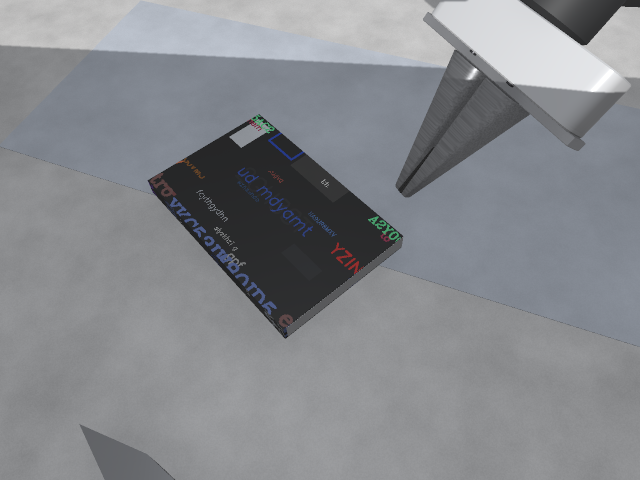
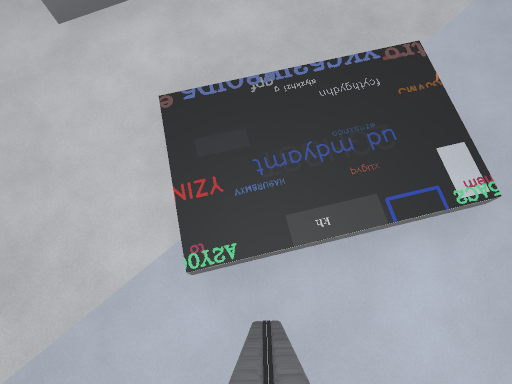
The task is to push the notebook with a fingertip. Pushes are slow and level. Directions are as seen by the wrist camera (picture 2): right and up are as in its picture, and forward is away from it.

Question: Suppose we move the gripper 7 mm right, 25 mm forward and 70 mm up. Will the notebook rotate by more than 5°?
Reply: Yes.
